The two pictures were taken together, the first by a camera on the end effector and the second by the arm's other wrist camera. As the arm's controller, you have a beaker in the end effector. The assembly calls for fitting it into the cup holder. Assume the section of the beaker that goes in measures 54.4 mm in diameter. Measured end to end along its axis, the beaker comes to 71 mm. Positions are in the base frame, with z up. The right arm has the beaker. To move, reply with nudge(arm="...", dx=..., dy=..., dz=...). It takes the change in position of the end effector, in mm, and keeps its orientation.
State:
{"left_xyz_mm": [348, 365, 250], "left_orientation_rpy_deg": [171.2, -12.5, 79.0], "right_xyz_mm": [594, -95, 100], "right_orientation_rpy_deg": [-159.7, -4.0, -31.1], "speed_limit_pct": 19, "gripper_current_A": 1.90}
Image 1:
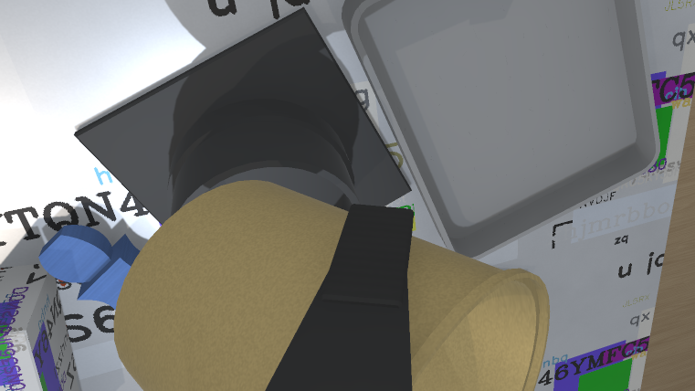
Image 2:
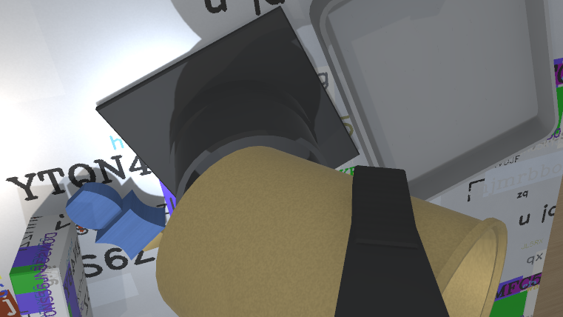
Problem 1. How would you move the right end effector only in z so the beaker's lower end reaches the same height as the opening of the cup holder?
nudge(arm="right", dx=0, dy=0, dz=-43)
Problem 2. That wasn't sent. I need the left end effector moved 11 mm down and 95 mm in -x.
nudge(arm="left", dx=-95, dy=0, dz=-11)
